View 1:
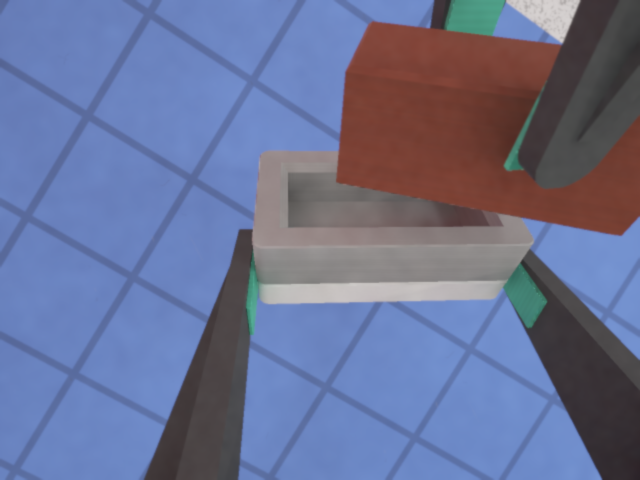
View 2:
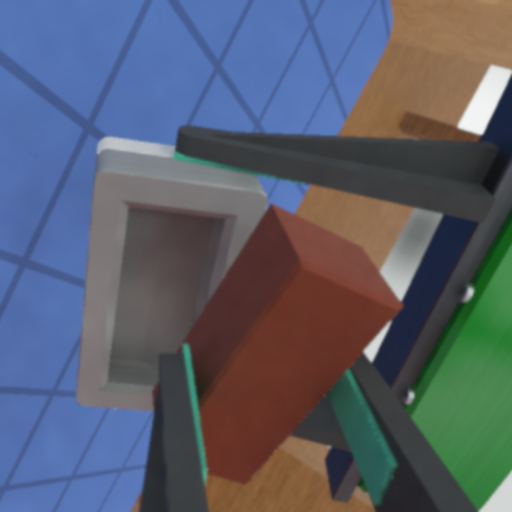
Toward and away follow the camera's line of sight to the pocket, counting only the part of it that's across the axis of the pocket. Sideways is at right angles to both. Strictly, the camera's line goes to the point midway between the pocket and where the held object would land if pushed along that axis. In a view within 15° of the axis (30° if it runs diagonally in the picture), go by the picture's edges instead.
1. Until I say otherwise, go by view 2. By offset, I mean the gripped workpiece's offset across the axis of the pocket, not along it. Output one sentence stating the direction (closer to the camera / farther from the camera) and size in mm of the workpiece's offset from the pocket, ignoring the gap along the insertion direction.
The workpiece is 4.9 mm closer to the camera.

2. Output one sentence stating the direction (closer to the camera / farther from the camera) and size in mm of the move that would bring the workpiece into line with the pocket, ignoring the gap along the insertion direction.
Move it 4.9 mm farther from the camera.

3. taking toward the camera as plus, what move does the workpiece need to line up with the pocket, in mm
-4.9 mm

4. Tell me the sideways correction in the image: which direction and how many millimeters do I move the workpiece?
Left, 19.3 mm

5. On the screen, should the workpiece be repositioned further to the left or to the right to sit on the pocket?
It should be repositioned further to the left.

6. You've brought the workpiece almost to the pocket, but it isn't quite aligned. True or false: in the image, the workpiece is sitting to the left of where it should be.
False

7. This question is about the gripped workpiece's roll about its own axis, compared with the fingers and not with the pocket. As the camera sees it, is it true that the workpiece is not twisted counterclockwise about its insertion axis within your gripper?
Yes

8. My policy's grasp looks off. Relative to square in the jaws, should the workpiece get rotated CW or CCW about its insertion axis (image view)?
CCW

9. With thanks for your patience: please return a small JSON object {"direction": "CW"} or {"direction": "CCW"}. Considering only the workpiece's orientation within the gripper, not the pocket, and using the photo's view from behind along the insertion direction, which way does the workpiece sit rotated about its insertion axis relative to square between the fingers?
{"direction": "CW"}

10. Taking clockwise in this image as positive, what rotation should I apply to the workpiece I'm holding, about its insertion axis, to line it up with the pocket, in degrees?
-17.5°
